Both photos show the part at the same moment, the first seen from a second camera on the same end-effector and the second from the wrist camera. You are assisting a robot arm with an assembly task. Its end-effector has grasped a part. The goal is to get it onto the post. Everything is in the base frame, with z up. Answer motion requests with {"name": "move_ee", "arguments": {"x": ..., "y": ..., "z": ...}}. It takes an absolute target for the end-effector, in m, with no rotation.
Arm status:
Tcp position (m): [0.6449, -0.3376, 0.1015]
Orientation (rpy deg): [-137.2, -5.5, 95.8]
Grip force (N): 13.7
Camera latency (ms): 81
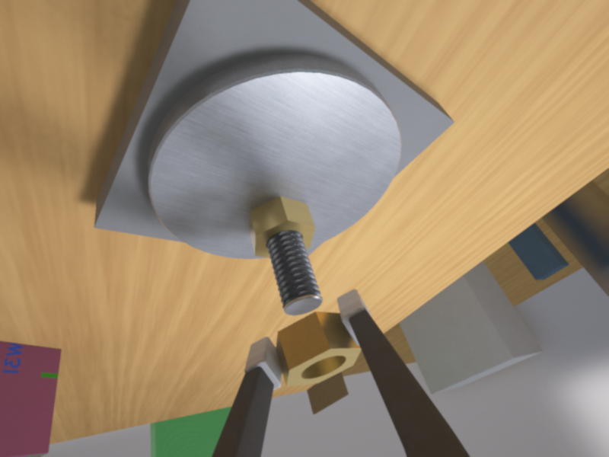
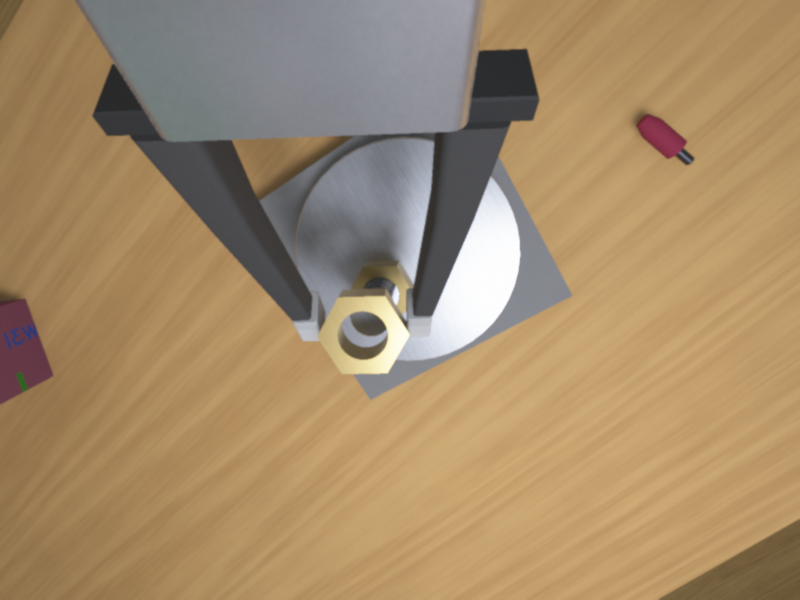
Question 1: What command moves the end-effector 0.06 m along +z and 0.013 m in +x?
{"name": "move_ee", "arguments": {"x": 0.6579, "y": -0.3376, "z": 0.1615}}
